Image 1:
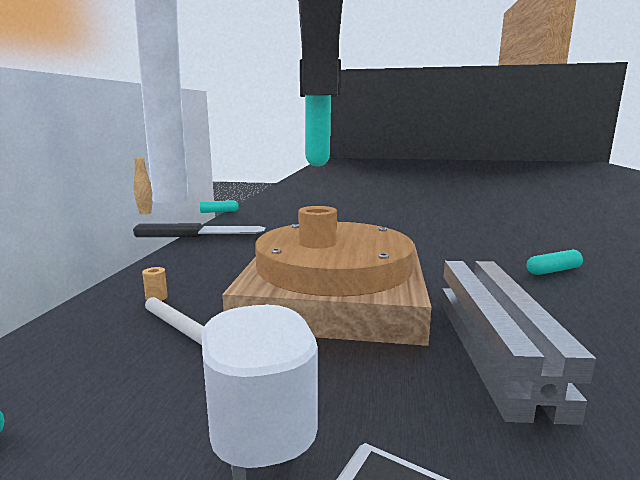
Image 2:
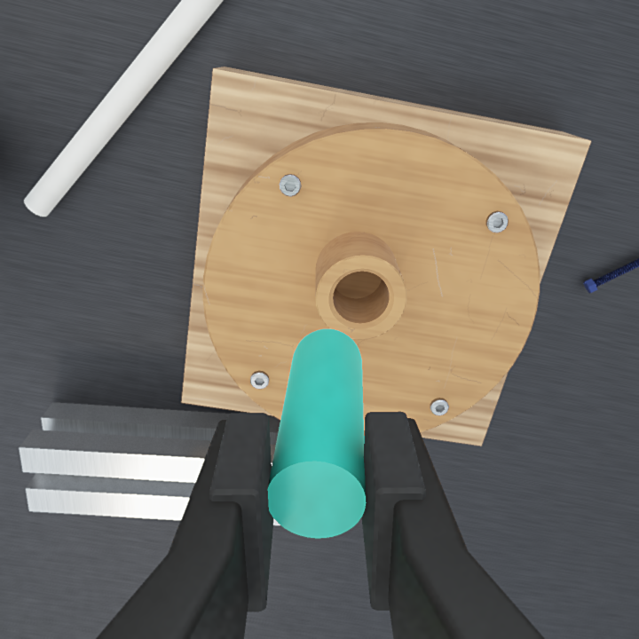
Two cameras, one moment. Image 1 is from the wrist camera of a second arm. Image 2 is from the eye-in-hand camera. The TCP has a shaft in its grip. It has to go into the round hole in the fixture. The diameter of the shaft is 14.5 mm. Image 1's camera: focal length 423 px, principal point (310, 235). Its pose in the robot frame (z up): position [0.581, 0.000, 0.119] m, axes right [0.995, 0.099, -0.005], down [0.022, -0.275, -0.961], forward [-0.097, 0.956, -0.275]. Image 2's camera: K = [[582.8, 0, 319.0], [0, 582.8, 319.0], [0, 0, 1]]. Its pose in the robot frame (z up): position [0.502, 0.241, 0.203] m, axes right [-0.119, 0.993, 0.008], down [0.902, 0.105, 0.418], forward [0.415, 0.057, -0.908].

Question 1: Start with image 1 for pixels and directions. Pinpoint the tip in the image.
(317, 166)

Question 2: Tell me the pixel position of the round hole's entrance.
(317, 209)

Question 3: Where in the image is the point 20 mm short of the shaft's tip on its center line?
(317, 131)

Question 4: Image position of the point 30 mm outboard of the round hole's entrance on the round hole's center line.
(317, 161)

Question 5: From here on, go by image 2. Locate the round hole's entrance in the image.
(361, 299)

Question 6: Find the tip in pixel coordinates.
(328, 347)

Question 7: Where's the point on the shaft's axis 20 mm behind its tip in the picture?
(324, 397)

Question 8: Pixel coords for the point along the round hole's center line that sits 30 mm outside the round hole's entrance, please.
(371, 352)

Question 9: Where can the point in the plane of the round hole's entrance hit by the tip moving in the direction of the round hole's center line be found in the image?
(326, 297)

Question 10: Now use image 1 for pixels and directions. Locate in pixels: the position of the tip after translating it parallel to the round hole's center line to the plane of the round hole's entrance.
(317, 213)

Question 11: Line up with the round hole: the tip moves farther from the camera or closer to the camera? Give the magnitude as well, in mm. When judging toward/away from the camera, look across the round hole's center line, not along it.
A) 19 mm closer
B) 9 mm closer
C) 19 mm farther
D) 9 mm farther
D

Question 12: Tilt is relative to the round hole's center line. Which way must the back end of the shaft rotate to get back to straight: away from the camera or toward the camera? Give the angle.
Away from the camera, 3°
